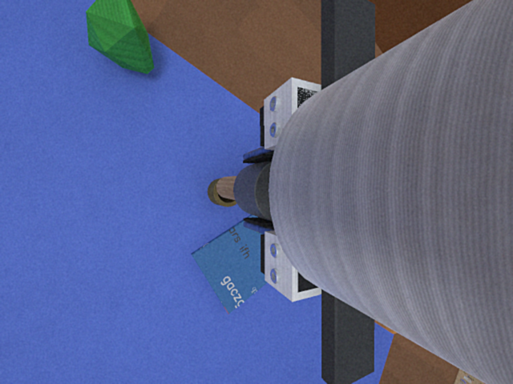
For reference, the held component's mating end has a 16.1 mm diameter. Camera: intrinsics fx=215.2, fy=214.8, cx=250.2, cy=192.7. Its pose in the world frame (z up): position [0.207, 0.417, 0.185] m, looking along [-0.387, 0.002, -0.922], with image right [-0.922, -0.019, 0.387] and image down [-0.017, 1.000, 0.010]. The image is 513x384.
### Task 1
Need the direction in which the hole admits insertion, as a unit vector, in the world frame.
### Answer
[0.00, 0.00, -1.00]
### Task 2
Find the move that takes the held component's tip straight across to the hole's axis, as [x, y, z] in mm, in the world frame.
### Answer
[-3.0, 3.5, 0.0]
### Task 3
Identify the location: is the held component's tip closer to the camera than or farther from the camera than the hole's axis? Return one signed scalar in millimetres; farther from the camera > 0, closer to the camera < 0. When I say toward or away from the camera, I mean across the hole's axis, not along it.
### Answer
-2.9
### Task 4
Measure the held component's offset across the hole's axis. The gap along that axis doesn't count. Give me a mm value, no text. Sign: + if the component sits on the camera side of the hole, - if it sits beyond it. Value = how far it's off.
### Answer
2.9
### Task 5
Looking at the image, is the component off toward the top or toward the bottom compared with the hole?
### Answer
It's off toward the top of the image.
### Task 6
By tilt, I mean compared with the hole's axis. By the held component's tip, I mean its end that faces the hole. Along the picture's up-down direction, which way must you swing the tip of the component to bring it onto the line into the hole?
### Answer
Downward
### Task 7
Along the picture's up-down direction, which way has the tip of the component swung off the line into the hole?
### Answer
Upward
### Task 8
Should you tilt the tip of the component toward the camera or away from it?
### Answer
away
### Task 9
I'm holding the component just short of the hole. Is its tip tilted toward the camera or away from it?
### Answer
Toward the camera.
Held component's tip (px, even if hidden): x=226, y=187
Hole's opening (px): x=228, y=191
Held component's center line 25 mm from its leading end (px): x=237, y=188
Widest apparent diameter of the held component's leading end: 17 px
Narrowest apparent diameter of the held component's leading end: 16 px
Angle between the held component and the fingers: 2°
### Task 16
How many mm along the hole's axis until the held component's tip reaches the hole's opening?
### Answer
Hard to tell at this size: about 1 to 19 mm. A closer look would settle it.
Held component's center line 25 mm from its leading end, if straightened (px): x=236, y=186
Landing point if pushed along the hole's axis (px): x=224, y=187
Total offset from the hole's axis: 4.6 mm
